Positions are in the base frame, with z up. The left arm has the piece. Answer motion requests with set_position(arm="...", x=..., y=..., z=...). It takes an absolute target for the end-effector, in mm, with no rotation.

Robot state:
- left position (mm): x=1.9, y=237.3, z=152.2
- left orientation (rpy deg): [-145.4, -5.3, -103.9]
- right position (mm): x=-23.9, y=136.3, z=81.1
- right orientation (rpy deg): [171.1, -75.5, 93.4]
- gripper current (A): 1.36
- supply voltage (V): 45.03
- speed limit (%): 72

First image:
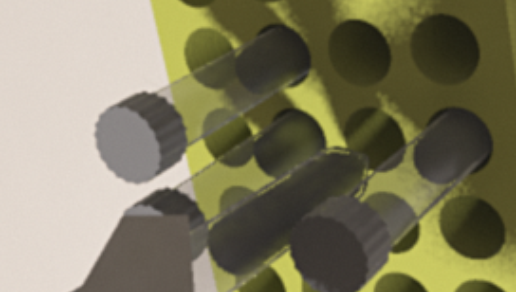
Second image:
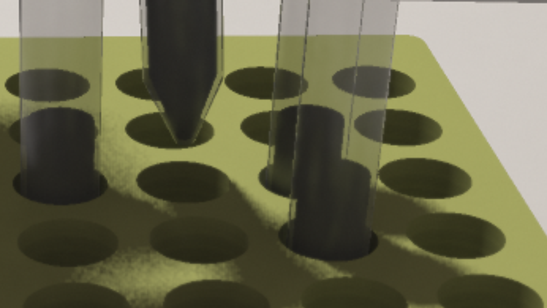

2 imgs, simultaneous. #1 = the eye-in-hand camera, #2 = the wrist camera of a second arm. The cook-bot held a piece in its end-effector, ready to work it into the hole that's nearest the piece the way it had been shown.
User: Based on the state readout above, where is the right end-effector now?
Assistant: x=-23.9, y=136.3, z=81.1
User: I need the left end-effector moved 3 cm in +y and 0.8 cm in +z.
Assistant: set_position(arm="left", x=1.9, y=267.3, z=160.2)
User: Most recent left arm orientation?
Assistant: [-145.4, -5.3, -103.9]
